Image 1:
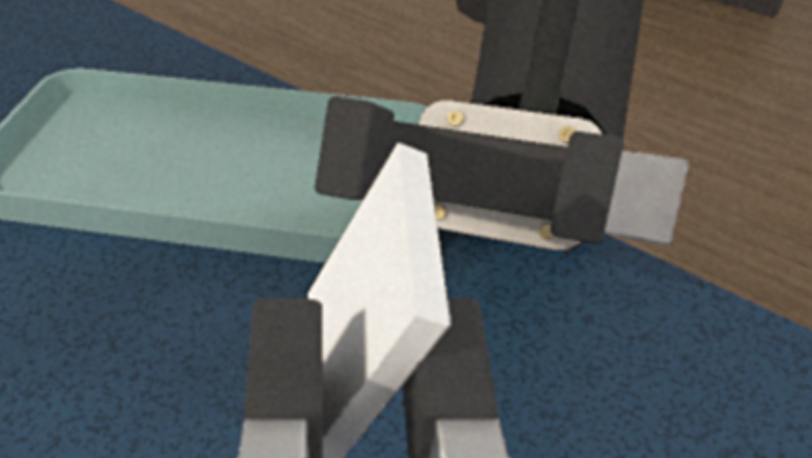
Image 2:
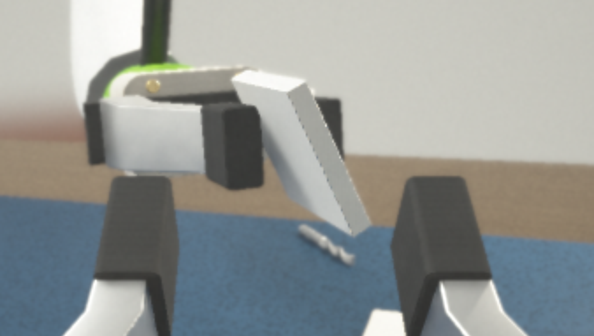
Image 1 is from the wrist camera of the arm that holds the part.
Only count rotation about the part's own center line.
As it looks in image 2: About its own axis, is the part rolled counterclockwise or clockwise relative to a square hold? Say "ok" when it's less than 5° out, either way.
Counterclockwise
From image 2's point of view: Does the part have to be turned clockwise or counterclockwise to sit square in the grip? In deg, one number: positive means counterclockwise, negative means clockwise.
-23.8
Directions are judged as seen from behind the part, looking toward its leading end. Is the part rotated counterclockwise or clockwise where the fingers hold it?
Clockwise
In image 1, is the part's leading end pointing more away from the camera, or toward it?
Away
